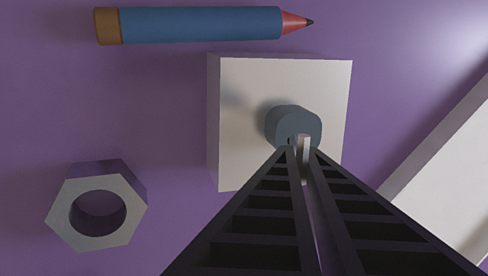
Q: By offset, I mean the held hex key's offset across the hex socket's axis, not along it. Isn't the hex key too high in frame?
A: Yes
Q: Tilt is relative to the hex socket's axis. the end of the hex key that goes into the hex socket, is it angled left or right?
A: right
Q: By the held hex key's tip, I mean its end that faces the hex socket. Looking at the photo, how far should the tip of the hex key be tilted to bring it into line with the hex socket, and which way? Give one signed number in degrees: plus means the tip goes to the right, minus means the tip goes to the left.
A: -20°
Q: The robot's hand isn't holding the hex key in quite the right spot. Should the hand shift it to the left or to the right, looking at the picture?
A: It should shift it to the right.
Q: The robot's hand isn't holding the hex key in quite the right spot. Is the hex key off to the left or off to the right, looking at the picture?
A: It's off to the left.
